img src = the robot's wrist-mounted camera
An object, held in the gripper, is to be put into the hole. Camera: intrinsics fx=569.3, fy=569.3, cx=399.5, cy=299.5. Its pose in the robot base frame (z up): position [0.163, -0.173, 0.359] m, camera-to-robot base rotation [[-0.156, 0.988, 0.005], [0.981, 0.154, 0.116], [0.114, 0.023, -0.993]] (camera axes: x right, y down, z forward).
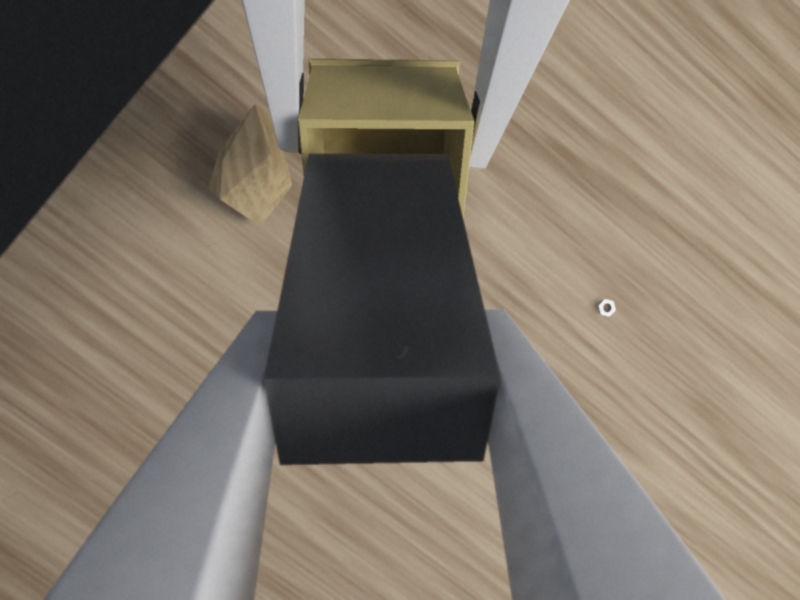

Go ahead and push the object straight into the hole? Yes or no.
Yes. It's lined up and straight, so slide it straight in.
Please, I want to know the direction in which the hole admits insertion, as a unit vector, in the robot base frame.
[-0.62, -0.04, -0.78]
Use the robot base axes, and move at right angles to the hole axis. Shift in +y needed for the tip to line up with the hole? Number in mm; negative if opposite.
+2
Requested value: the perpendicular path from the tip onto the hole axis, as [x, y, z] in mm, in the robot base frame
[-0.1, 2.4, -0.1]
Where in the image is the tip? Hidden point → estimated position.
(378, 191)
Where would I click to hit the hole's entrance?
(386, 176)
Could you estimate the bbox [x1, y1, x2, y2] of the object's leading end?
[308, 153, 448, 226]
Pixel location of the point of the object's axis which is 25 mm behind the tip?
(379, 238)
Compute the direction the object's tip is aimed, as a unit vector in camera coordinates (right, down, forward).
[-0.04, -0.63, 0.77]
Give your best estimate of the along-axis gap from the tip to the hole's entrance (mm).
10
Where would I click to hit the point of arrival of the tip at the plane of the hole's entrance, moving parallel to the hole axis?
(378, 175)
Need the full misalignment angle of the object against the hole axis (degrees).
0.3
